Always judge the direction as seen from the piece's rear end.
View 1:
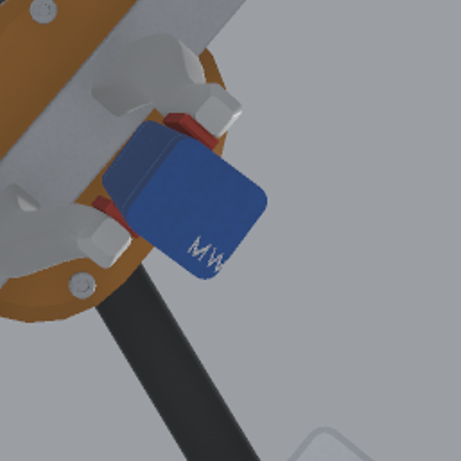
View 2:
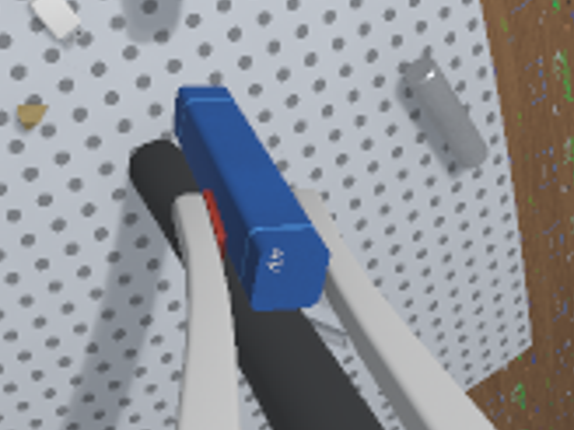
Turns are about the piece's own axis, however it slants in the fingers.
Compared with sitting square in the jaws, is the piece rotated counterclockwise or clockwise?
Clockwise

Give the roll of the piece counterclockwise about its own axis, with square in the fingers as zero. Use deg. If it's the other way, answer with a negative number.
-4.1
